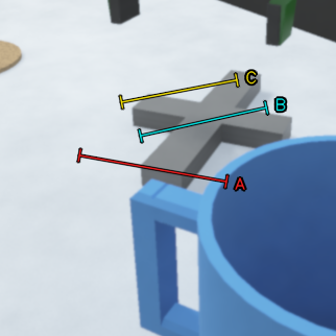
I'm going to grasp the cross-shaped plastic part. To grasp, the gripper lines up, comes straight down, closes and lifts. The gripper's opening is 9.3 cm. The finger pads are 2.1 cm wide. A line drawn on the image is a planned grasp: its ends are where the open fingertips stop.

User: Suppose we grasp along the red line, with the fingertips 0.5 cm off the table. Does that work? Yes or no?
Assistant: Yes
